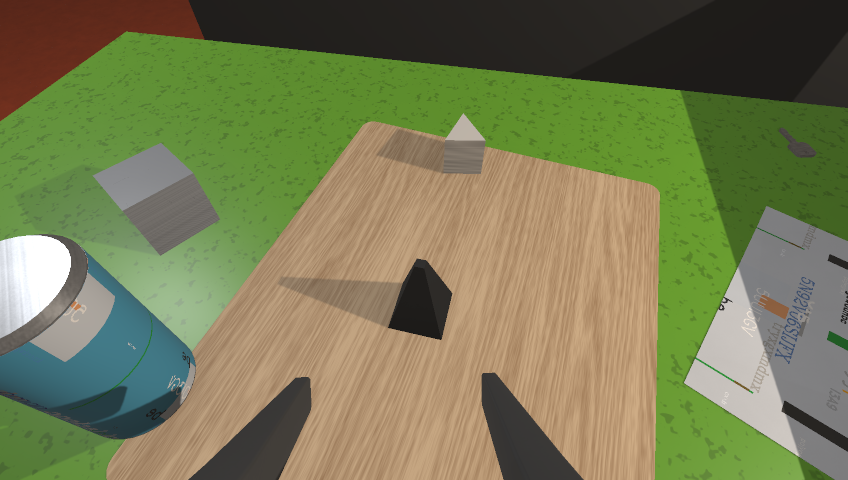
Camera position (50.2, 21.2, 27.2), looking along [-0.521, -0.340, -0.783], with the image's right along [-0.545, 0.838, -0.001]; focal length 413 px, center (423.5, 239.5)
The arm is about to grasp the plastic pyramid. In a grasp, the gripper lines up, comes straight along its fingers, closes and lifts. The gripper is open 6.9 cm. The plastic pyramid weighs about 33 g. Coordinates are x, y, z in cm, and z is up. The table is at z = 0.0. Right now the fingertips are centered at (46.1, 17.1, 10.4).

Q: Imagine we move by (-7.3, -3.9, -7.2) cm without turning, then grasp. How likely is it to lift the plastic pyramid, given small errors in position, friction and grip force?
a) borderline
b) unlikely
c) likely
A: b

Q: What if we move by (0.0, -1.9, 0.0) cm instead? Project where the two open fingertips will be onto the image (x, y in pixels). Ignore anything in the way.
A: (276, 367) and (441, 363)

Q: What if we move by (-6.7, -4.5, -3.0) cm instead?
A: (343, 269) and (462, 267)

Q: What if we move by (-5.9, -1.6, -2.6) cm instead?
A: (374, 298) and (502, 296)

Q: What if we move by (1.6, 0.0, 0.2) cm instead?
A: (281, 425) and (462, 421)

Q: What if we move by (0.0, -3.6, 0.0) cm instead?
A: (249, 346) and (408, 343)

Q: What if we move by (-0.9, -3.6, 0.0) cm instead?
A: (264, 331) and (419, 327)

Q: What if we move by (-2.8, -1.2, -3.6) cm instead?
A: (345, 356) and (478, 353)

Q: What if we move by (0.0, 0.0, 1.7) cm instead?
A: (301, 377) and (486, 372)
